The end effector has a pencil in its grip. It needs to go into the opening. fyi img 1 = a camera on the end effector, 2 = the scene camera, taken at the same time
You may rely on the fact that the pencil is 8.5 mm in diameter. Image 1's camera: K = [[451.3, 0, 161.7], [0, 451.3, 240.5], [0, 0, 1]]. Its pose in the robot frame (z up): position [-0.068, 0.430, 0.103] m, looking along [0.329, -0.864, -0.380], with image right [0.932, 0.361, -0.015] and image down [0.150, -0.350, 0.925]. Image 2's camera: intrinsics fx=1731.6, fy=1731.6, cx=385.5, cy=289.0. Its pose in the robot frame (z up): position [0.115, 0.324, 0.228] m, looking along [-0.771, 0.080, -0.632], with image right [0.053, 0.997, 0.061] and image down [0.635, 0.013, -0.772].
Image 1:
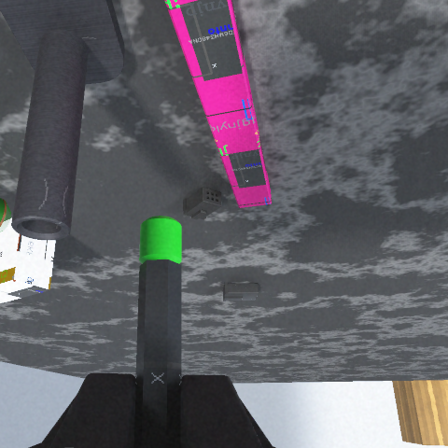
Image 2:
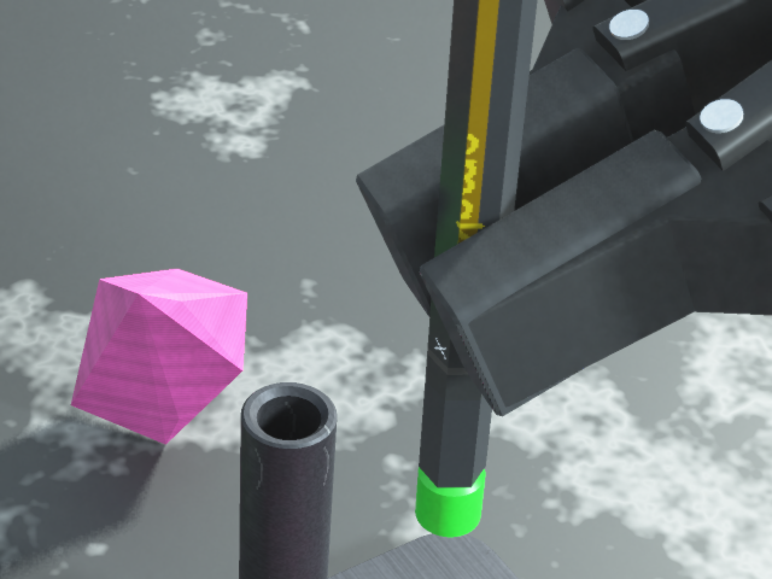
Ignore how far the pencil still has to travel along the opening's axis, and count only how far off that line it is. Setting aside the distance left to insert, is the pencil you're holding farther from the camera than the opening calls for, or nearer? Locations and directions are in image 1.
Nearer
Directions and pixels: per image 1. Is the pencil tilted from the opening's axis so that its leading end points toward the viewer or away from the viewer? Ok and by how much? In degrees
Toward, 1.3°
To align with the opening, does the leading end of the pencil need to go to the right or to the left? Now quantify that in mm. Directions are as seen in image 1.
Left, 25.9 mm
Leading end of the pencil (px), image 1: (160, 222)
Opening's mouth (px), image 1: (41, 230)
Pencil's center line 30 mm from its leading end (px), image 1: (158, 371)
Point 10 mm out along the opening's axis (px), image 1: (35, 270)
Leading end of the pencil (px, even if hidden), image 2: (447, 517)
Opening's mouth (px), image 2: (289, 412)
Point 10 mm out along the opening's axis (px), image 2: (291, 359)
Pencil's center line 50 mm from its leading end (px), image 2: (476, 210)
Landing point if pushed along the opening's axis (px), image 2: (445, 531)
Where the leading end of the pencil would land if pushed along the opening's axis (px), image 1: (161, 211)
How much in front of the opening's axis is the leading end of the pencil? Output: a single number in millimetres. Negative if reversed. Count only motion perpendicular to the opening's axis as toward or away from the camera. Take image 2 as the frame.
20.1
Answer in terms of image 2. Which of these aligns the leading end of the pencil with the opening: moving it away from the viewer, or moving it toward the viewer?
Away
